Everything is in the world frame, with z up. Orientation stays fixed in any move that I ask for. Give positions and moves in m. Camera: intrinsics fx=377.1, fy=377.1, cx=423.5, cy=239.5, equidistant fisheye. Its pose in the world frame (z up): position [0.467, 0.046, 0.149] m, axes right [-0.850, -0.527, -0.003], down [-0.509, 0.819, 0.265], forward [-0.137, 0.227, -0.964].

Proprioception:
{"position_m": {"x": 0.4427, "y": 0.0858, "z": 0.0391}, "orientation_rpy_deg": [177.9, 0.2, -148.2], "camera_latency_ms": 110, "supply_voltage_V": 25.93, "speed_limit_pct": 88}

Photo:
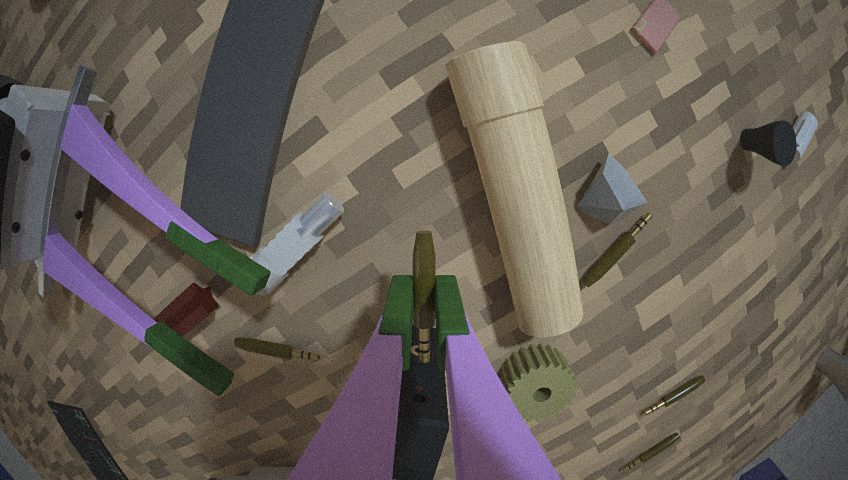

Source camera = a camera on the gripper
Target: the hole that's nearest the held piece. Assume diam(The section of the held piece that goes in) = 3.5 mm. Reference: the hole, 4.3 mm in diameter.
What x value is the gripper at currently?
0.4427 m
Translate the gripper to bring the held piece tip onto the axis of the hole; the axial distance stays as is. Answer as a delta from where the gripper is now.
{"x": 0.0001, "y": 0.0000, "z": 0.0096}
